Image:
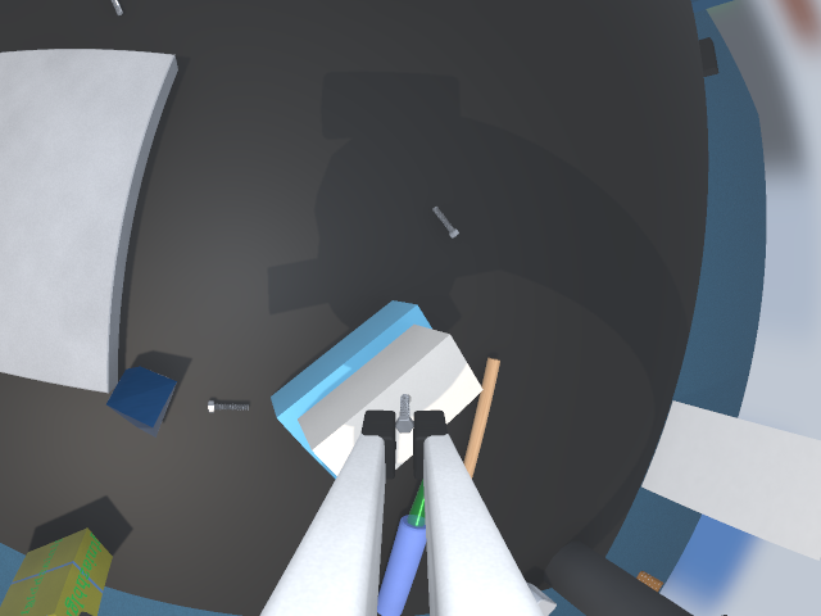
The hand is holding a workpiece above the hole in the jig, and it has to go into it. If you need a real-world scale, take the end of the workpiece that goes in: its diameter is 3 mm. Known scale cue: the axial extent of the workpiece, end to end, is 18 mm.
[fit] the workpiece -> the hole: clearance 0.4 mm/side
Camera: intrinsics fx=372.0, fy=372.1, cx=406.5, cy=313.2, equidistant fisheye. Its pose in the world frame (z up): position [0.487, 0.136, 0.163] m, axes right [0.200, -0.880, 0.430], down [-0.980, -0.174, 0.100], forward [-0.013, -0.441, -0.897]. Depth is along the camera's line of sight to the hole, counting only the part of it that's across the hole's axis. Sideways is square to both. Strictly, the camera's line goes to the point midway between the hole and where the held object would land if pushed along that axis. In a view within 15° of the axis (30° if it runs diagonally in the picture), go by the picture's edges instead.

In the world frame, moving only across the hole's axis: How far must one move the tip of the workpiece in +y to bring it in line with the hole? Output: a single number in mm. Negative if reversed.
-3.5

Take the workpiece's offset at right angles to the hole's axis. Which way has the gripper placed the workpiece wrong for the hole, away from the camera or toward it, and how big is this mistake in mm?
Toward the camera, 4.0 mm.

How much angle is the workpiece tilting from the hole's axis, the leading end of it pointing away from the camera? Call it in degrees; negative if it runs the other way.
15

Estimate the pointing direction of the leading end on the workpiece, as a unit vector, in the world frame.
[0.24, -0.38, -0.89]

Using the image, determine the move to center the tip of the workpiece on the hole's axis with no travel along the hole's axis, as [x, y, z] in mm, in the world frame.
[-2.1, -3.5, 0.0]

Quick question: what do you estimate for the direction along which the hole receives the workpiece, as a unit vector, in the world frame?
[0.00, 0.00, -1.00]

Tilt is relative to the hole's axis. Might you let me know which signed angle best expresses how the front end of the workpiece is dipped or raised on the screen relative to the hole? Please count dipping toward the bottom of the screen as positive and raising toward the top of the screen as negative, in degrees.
-23°

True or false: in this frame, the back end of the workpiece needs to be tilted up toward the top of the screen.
True

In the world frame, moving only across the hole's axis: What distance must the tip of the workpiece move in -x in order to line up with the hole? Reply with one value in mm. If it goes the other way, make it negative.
2.1
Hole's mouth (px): [406, 399]
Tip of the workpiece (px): [404, 397]
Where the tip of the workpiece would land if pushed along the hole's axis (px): [398, 393]
